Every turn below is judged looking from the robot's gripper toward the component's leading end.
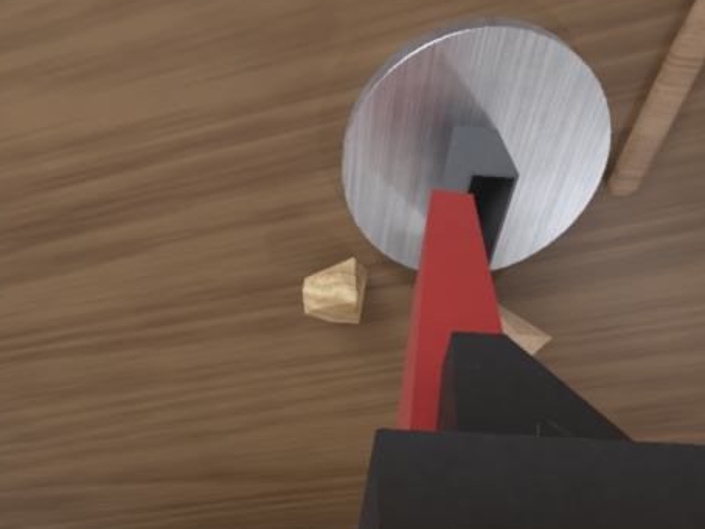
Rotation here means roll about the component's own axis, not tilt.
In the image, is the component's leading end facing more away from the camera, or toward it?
away
